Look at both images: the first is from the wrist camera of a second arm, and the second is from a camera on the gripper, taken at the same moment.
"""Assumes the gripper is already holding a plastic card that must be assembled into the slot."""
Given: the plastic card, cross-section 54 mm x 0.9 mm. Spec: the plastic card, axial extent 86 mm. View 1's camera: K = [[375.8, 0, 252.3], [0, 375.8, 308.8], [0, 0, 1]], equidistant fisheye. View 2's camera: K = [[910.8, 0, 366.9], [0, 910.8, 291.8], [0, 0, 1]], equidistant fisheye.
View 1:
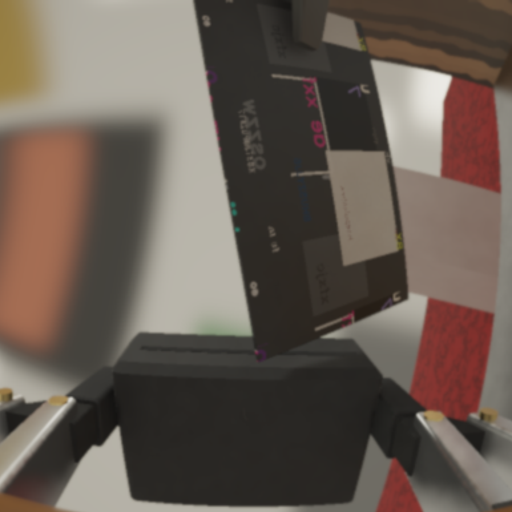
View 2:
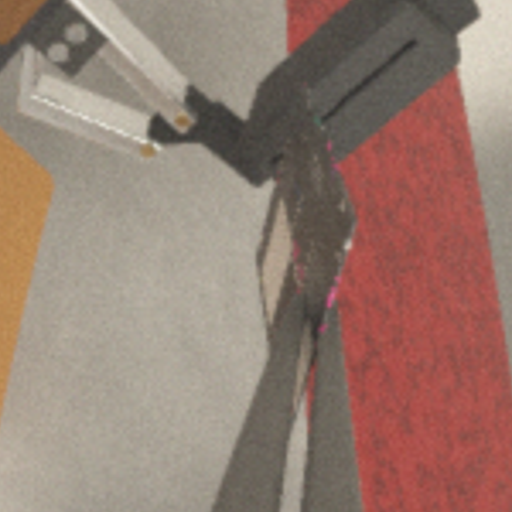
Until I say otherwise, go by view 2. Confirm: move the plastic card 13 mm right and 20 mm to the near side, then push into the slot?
No. Tilt the plastic card's back end 10° left and 8° to the far side, pivoting on its tip. Turn it 29° clockwise, as seen from its back end. Then make that move, and slide it straight in.
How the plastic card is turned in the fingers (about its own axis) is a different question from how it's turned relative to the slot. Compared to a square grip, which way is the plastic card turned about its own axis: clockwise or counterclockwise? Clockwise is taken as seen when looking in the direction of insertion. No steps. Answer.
clockwise
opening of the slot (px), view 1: (251, 352)
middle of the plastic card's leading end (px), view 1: (346, 326)
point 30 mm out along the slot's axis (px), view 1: (258, 229)
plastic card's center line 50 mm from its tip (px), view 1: (316, 126)
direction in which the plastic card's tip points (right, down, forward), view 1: [0.17, 0.96, 0.23]
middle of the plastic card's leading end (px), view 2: (279, 171)
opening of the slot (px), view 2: (340, 104)
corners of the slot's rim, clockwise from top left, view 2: (273, 160), (410, 42), (413, 45), (276, 163)
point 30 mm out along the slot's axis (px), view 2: (334, 157)
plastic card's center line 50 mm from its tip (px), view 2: (298, 256)
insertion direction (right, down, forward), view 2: [0.03, -0.60, 0.80]
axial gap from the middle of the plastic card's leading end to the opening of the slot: 7 mm
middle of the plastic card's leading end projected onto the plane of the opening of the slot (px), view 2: (282, 158)
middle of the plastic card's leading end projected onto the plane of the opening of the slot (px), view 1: (343, 352)
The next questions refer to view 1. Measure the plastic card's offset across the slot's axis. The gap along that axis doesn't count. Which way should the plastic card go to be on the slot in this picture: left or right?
left
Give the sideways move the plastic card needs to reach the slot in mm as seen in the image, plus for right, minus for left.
-23 mm
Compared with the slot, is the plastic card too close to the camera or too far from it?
Too far
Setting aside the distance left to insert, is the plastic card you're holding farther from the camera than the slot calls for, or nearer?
Farther
